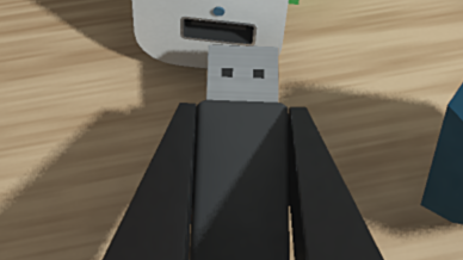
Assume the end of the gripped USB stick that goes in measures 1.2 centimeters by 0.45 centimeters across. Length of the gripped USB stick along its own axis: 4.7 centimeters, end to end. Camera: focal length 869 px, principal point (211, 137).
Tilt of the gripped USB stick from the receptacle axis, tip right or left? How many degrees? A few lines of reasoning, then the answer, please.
Tip at (242, 52)
30 mm back along its center line: (239, 212)
If it were straight, that would be at (222, 199)
The difference has a component of 19.5 px right
At about 6.47 px/mm, that's 19.5 / 6.47 = 3.0 mm
Its rear end leans asin(3.0 / 30) = 6° that way, so its tip points left
Answer: Left, 6°

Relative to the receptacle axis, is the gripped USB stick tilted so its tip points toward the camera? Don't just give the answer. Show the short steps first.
If it were straight, the gripped USB stick would be seen about 49° from end-on
It's seen about 56° from end-on
Its rear end leans 56 - 49 = 7° away from the camera, so its tip points toward the camera
Answer: Yes
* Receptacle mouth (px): (218, 31)
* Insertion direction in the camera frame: [0.12, -0.81, 0.58]
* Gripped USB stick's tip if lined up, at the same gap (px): (215, 48)
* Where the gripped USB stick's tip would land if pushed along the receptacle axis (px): (245, 34)
